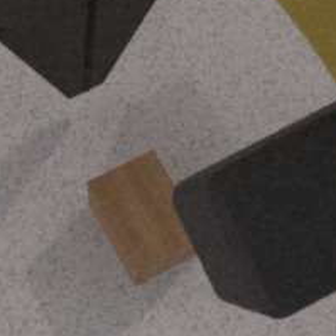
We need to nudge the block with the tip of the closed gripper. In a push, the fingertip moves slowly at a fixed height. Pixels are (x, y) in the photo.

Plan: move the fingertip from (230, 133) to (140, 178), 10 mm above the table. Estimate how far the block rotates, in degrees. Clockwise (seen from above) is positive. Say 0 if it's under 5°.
-34
